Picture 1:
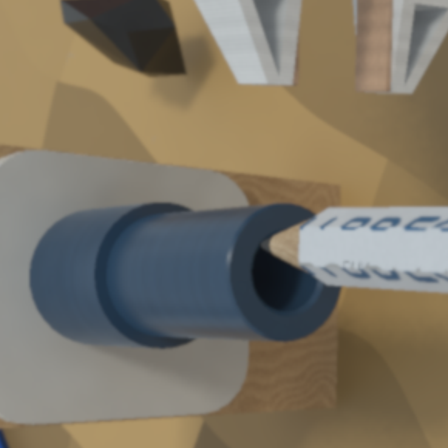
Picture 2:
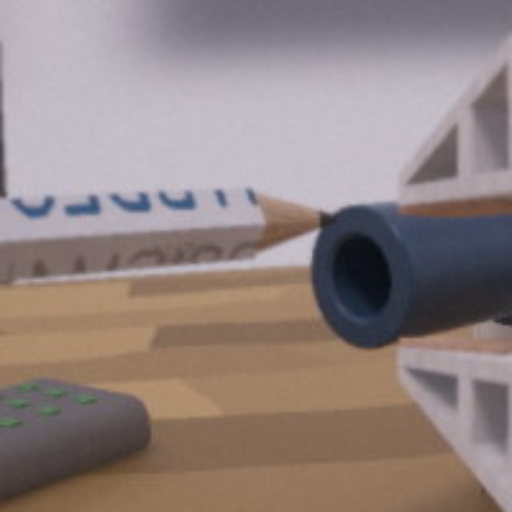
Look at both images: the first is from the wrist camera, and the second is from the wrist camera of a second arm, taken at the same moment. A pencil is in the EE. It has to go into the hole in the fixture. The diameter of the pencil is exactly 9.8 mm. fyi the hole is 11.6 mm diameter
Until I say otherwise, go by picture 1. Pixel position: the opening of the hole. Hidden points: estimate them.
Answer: [288, 272]
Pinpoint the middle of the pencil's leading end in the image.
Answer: [264, 244]
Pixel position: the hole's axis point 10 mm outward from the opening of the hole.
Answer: [330, 271]
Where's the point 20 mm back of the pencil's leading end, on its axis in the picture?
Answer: [352, 247]
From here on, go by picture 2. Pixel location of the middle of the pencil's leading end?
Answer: [335, 218]
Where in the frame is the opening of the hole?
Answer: [357, 278]
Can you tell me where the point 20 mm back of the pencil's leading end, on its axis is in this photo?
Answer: [205, 225]
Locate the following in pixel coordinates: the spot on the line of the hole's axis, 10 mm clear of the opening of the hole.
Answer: [303, 287]
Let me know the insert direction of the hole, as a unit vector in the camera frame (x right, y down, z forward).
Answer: [0.75, -0.12, 0.65]
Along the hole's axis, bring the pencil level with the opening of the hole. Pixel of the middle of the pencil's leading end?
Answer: [373, 214]
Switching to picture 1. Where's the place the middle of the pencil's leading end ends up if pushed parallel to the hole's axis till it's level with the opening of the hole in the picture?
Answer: [235, 246]
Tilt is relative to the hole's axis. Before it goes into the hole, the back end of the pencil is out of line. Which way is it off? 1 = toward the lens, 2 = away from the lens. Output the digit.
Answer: 1
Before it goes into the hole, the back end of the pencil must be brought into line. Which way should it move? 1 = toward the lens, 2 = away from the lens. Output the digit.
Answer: 2
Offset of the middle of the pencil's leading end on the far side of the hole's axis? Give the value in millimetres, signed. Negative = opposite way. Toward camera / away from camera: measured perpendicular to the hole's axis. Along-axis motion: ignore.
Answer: -9
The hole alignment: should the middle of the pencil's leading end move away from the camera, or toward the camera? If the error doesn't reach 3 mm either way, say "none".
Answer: Away
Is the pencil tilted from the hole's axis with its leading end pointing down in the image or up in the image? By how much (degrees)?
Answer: 3° up
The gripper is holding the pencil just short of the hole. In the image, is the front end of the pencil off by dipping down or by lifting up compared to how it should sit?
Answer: up
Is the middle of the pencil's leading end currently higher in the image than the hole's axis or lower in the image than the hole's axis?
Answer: Higher
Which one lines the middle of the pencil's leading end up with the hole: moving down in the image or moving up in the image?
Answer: Down
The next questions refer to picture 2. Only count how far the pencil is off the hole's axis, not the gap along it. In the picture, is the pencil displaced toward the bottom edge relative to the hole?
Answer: No
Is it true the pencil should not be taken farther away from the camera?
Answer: No
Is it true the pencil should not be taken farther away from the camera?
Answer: No
